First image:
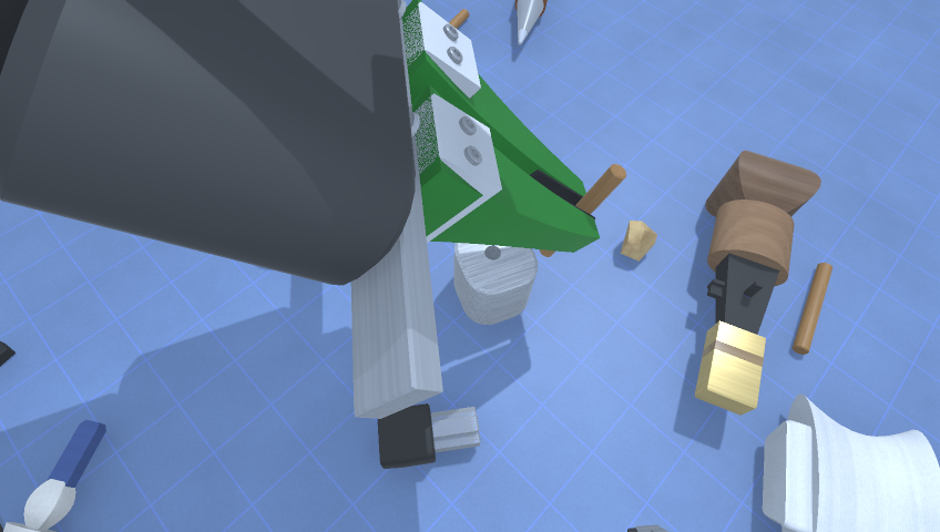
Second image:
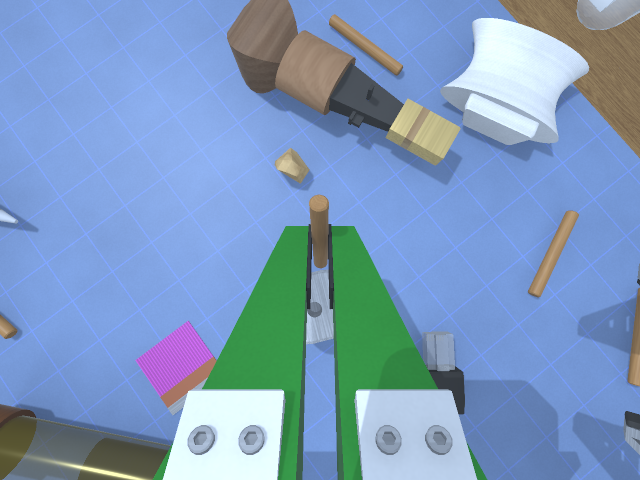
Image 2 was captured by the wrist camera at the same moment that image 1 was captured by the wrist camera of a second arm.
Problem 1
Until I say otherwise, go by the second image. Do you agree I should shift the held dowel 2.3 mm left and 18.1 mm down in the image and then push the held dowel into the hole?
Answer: Not yet. Swing the held dowel's back end 19.9° down in the image, pivoting on its tip. Then make that move, and slide it straight in.
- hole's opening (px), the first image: (492, 252)
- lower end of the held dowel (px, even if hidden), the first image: (545, 251)
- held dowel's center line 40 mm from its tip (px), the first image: (612, 177)
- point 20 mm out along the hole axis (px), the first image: (497, 220)
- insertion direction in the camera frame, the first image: [-0.03, 0.49, 0.87]
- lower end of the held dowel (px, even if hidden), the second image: (320, 262)
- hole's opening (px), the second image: (314, 309)
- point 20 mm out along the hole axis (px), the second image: (313, 315)
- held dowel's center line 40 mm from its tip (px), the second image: (319, 208)
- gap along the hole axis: 1.4 mm
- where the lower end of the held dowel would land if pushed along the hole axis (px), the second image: (320, 262)
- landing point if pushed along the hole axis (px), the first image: (544, 253)
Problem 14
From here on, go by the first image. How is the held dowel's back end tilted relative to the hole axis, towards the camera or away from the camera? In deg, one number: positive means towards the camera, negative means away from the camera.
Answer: -8.1
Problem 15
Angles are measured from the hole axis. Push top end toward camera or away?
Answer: toward
